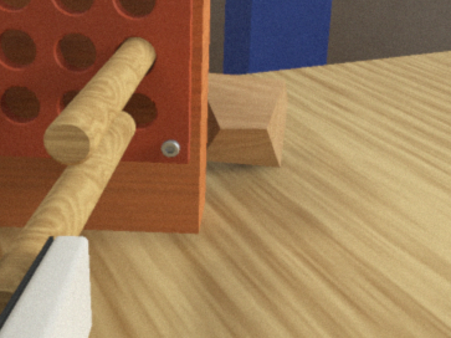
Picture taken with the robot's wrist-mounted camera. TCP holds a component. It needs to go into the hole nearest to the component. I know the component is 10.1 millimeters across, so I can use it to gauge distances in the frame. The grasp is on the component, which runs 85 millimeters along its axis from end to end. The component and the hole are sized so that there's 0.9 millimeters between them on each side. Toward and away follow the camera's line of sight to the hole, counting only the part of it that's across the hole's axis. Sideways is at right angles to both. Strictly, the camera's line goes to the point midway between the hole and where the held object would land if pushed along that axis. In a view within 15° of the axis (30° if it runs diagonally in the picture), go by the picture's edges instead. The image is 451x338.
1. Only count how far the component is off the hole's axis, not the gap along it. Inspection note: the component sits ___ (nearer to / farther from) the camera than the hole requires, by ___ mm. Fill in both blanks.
Farther from, 2.2 mm
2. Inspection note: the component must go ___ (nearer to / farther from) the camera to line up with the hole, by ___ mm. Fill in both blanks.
Nearer to, 2.2 mm
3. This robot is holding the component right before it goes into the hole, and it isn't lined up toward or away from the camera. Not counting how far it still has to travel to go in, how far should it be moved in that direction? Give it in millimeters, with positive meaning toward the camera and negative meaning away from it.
+2.2 mm
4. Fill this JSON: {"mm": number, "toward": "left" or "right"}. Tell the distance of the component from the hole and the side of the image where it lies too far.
{"mm": 2.4, "toward": "left"}
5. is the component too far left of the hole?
yes
